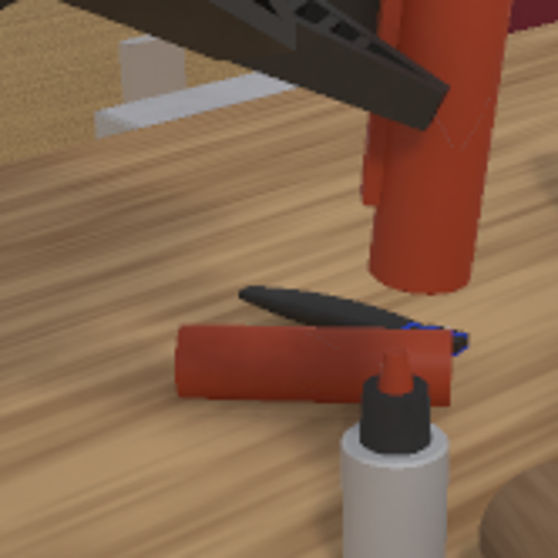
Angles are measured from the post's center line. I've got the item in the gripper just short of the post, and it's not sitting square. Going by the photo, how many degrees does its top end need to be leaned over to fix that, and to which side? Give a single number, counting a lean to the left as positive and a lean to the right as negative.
5.9°

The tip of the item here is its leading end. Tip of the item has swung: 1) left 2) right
1

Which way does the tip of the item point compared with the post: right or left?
Left

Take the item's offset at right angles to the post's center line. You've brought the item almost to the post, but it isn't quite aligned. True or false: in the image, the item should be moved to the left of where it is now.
True

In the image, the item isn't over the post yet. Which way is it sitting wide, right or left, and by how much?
Right, 3.4 mm
